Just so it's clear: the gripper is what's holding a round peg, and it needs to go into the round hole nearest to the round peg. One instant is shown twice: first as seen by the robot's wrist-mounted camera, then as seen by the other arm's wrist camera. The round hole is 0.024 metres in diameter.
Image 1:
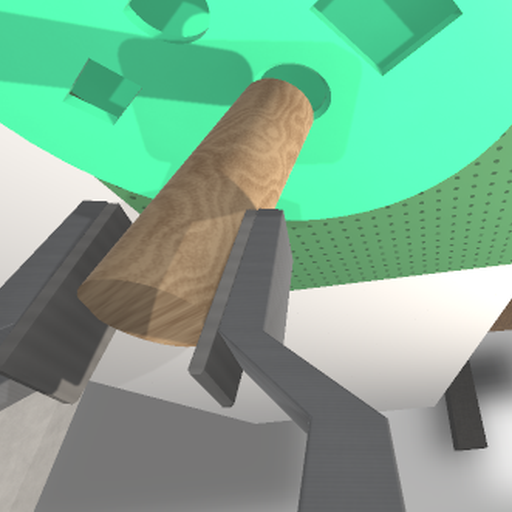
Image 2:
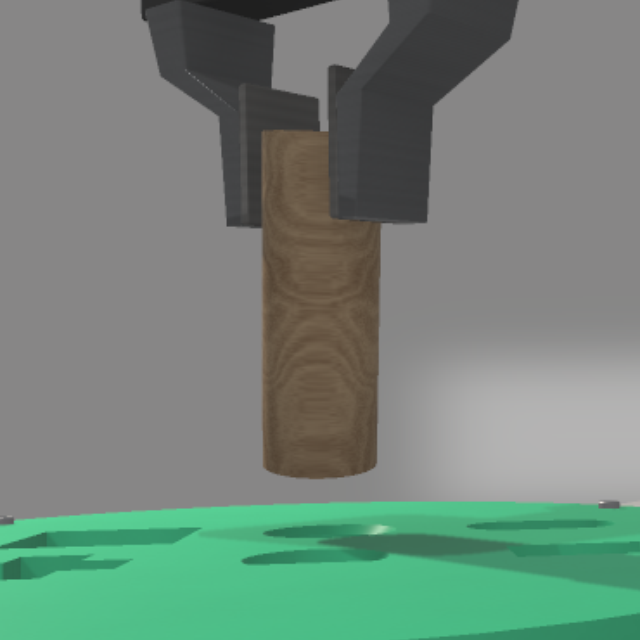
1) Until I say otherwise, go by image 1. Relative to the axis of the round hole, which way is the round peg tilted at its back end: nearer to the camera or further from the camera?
Nearer

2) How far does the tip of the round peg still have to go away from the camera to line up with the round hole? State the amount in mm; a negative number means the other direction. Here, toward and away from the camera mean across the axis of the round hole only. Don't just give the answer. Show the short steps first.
Image 1: leading end at (277, 111), round hole at (292, 95)
Image 2: leading end at (320, 463), round hole at (330, 530)
Let g be the gap along the axis, d the offset away from image 1's camera, and s the offset to the right in image 1
s ≈ -3.9 mm
In image 1 it looks 5.8 mm out along the axis: 0.63 g + 0.78 d + 0.02 s = 5.8
In image 2 it looks 14.0 mm out along the axis: 1.0 g + 0.04 d + 0.08 s = 14.0
Solving: g = 14.5 mm, d = -4.2 mm
=> +4.2

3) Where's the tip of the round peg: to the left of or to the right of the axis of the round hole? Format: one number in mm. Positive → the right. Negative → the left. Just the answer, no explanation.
-3.9
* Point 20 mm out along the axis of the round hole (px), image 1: (286, 134)
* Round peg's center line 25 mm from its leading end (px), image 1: (247, 160)
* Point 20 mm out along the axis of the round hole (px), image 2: (330, 436)
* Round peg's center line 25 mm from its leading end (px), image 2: (321, 344)
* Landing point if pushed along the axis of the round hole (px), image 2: (320, 533)
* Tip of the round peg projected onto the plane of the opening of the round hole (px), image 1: (283, 83)

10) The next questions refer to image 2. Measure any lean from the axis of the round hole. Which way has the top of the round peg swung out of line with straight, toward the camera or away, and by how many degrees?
Toward the camera, 14°
